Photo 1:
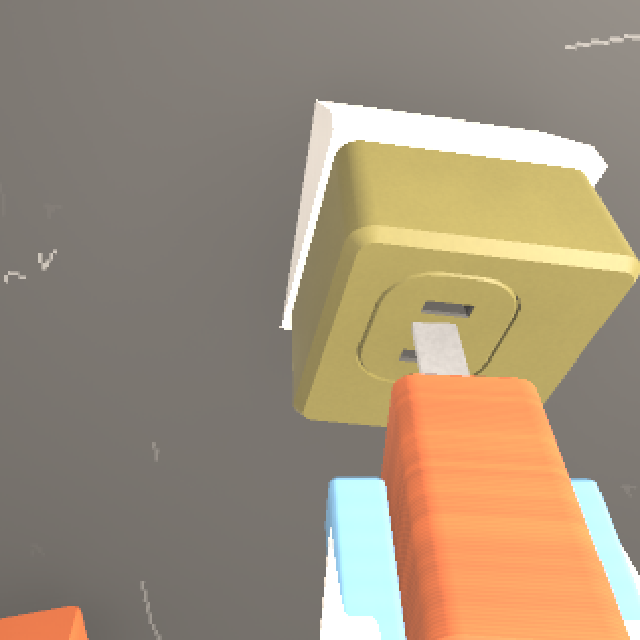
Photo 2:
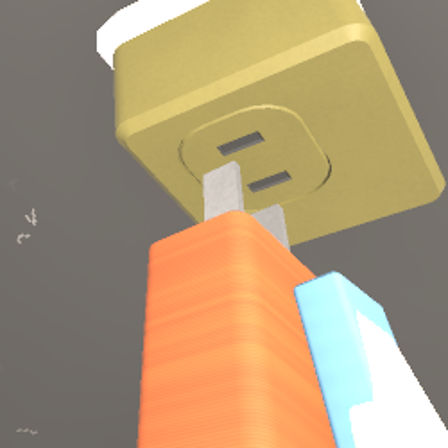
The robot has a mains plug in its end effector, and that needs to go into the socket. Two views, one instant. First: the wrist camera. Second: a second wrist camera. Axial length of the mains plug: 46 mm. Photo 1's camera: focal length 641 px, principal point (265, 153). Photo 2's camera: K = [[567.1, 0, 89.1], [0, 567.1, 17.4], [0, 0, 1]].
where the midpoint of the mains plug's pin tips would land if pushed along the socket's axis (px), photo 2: (236, 163)
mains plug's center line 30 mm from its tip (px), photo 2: (262, 375)

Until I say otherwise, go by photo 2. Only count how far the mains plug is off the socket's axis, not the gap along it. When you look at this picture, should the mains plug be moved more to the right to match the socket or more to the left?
right

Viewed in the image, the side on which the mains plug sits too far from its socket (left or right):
Left
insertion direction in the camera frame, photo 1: [0.01, -0.61, 0.80]
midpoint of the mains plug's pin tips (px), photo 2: (243, 190)
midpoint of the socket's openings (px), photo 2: (255, 163)
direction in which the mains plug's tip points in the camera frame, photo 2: [0.14, -0.54, 0.83]

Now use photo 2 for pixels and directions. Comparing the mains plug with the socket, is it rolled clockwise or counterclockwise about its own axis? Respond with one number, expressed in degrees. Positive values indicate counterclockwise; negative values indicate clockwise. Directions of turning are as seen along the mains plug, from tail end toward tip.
10

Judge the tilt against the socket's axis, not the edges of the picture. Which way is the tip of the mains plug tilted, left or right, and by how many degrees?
Right, 6 degrees
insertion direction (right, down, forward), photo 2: [0.01, -0.61, 0.80]
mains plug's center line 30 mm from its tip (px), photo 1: (470, 556)
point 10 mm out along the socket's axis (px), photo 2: (268, 212)
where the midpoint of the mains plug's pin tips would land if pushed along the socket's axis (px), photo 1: (421, 325)
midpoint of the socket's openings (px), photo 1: (435, 334)

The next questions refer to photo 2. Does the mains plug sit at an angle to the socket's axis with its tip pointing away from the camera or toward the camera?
away
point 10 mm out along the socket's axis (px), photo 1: (448, 389)
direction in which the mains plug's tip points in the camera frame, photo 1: [0.06, -0.49, 0.87]
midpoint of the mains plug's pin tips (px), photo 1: (428, 355)
